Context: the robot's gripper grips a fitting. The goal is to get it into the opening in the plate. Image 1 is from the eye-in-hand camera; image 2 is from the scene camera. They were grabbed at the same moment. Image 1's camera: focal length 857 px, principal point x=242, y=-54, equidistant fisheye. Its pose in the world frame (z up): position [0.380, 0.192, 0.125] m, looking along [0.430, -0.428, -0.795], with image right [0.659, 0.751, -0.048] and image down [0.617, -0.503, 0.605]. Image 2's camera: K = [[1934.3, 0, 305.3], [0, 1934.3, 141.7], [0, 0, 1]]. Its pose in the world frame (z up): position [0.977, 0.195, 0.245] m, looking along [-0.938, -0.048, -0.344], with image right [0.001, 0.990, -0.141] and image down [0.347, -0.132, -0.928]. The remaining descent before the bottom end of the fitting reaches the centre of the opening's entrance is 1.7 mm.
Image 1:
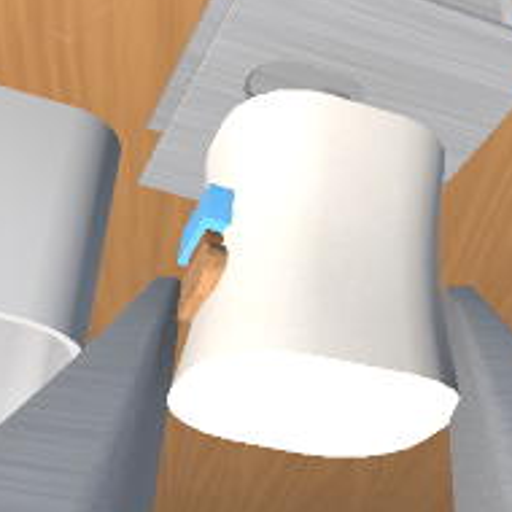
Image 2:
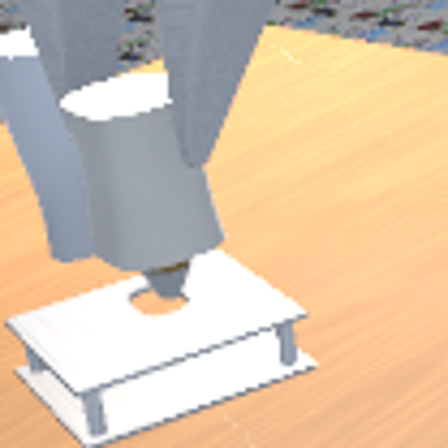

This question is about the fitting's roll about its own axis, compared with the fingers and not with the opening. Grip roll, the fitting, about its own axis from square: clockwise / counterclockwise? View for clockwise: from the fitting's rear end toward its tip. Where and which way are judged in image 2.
Clockwise
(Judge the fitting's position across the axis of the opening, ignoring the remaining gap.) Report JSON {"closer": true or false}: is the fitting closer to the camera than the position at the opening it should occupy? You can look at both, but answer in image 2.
{"closer": true}
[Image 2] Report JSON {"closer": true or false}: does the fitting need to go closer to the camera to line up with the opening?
{"closer": false}
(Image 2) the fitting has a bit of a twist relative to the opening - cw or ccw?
ccw
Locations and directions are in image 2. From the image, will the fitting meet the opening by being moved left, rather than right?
Yes
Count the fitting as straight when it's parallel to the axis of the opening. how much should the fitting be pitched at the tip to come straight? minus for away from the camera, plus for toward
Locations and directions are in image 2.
-3°
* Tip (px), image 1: x=327, y=99
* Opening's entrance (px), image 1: x=305, y=96
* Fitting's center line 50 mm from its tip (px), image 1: x=316, y=346
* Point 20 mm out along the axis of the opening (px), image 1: x=305, y=182
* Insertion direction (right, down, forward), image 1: [0.05, -0.61, 0.79]
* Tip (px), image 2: x=169, y=294
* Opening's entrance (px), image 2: x=158, y=299
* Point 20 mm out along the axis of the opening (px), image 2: x=146, y=235
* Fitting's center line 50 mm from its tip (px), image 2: x=135, y=130
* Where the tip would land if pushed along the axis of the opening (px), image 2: x=170, y=300
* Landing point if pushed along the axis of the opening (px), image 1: x=327, y=92
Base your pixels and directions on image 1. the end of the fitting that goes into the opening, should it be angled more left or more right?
left
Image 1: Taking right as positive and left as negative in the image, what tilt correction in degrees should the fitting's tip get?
-3°
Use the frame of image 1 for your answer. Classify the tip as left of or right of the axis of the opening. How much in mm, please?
Right, 4 mm
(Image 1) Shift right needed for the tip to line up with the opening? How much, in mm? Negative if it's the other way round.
-4
